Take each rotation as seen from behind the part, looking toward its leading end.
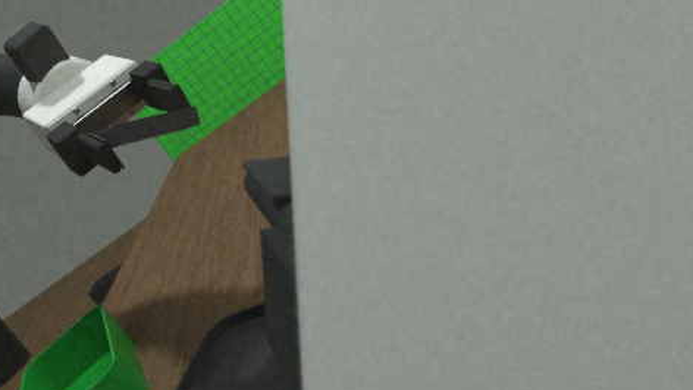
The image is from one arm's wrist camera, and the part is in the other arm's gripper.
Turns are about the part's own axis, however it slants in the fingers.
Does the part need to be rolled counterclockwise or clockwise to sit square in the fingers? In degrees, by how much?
25° clockwise

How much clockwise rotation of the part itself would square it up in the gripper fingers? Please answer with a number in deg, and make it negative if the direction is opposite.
25
